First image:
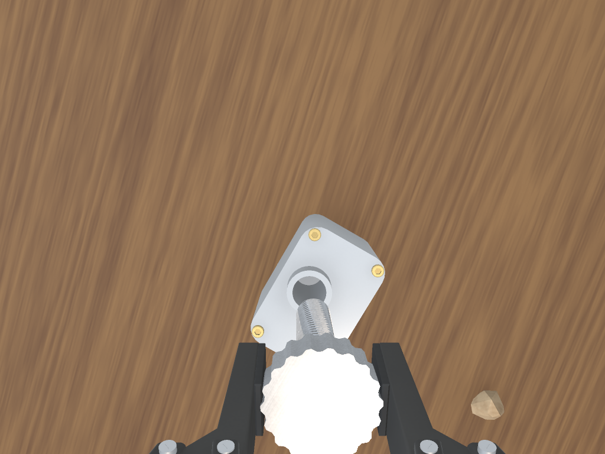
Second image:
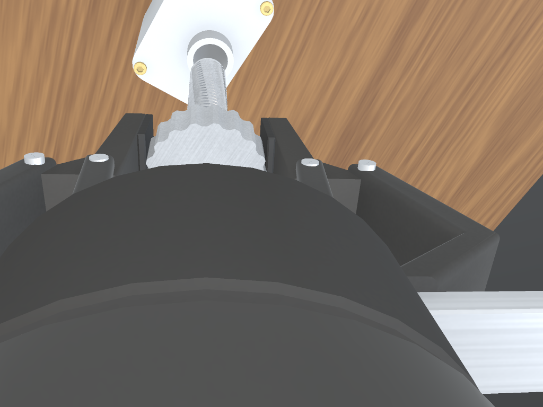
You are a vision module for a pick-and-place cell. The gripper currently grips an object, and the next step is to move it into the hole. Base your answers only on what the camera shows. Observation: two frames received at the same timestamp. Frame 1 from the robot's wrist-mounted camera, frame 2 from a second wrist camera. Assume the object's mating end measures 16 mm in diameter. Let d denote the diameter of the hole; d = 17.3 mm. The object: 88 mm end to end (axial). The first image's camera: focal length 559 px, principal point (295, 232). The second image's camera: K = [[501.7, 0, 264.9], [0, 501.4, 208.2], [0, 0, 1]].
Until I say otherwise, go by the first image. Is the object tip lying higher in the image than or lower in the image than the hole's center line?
Lower
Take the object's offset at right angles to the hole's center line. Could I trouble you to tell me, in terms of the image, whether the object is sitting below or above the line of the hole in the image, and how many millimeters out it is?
Below, 3.9 mm
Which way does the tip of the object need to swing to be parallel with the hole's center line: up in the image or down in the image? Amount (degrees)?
Down, 2°
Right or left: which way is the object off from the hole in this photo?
It's off to the right.
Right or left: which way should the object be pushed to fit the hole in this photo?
It should be pushed to the left.
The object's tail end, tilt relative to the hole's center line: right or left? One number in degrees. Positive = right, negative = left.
1
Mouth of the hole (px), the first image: (309, 292)
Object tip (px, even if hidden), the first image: (313, 313)
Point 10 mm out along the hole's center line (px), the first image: (309, 297)
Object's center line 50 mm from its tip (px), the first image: (317, 357)
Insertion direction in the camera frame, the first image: [0.02, -0.14, 0.99]
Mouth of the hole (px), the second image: (210, 61)
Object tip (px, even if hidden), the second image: (208, 74)
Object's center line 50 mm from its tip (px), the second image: (207, 124)
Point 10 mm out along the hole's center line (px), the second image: (210, 69)
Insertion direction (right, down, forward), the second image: [-0.10, -0.62, 0.77]
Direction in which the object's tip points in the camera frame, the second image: [-0.09, -0.59, 0.80]
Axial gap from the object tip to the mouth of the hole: 24.4 mm
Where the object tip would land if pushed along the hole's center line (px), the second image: (207, 53)
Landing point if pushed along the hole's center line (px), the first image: (312, 300)
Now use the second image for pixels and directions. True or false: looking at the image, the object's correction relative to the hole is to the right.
True
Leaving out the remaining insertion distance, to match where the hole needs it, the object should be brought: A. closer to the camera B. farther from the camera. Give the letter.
B
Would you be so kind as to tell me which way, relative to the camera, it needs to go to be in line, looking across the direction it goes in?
Away from the camera
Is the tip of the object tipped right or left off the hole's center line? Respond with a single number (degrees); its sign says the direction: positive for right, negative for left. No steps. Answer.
1
